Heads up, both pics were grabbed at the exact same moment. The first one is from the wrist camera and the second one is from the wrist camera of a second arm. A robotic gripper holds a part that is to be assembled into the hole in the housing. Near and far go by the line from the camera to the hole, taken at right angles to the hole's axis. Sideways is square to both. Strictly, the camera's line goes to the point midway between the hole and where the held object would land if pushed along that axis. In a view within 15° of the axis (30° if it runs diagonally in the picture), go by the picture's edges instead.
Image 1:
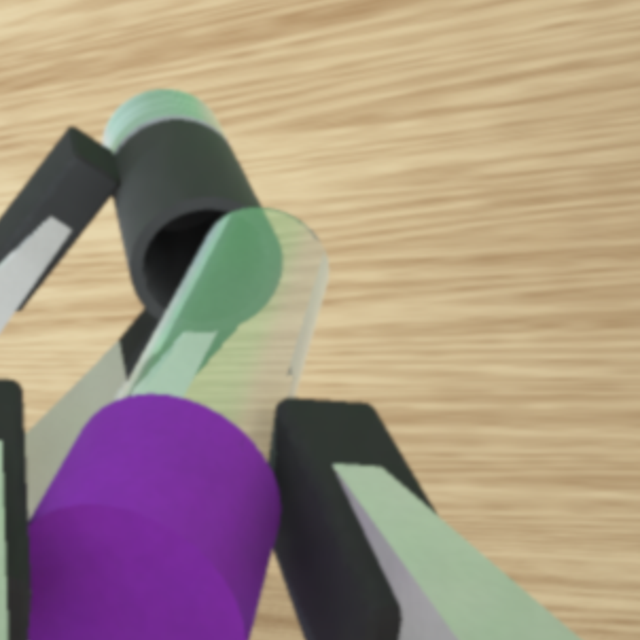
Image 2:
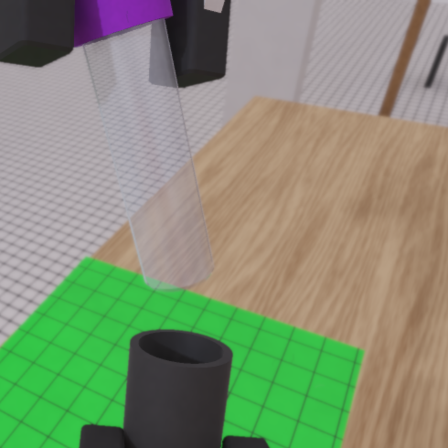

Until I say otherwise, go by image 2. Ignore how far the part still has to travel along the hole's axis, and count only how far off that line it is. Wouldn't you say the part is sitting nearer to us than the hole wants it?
No
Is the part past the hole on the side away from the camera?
Yes
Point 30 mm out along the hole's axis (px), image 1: (259, 416)
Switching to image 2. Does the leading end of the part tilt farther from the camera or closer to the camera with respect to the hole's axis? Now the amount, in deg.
Farther, 14°
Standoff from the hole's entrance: 10.9 mm
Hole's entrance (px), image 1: (205, 266)
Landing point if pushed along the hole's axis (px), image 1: (245, 217)
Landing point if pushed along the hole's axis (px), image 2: (174, 331)
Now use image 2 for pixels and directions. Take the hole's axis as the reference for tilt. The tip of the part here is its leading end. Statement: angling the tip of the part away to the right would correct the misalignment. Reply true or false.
false
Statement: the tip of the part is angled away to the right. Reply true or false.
true
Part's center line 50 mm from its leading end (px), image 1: (148, 545)
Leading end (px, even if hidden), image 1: (266, 260)
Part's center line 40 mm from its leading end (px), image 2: (127, 52)
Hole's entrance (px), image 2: (180, 346)
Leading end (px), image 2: (179, 276)
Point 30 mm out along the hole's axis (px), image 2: (198, 174)
